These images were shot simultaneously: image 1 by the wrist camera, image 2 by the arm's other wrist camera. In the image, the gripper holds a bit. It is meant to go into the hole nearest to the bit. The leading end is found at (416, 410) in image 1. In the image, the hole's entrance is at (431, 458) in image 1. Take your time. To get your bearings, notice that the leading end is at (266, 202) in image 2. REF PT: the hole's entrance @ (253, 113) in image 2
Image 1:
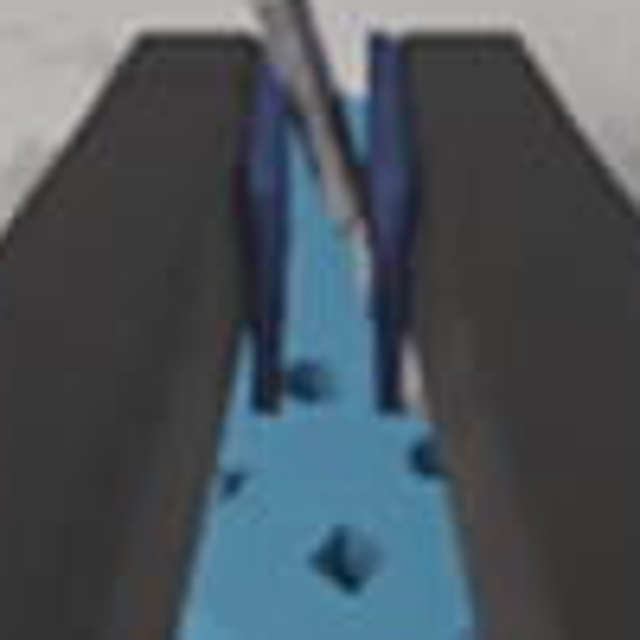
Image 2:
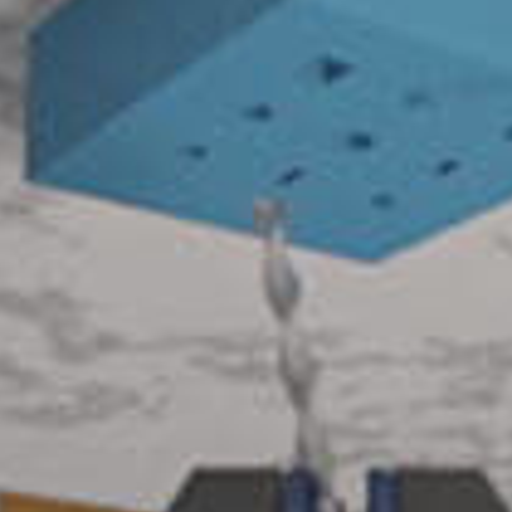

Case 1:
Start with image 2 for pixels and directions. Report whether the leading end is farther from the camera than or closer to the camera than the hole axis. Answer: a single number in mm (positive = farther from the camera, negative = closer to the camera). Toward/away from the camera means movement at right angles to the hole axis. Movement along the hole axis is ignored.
-3.5
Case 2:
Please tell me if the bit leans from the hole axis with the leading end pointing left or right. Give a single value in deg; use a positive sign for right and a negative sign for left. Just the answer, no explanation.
-8
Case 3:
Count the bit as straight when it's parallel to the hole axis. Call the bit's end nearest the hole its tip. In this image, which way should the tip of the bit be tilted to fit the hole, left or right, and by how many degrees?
Right, 8 degrees
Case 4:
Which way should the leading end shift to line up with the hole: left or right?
left
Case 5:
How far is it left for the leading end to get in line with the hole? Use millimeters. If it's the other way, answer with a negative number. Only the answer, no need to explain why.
+1.2
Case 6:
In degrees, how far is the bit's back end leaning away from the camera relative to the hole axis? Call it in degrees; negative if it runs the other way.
-8
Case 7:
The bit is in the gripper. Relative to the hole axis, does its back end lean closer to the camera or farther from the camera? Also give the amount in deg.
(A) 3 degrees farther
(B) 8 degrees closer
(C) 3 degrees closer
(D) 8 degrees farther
B
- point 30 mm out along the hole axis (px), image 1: (430, 240)
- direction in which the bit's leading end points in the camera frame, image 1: [0.18, 0.67, 0.72]
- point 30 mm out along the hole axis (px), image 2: (258, 376)
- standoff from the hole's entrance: 12.0 mm
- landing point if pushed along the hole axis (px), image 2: (264, 98)
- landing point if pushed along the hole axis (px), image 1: (418, 492)
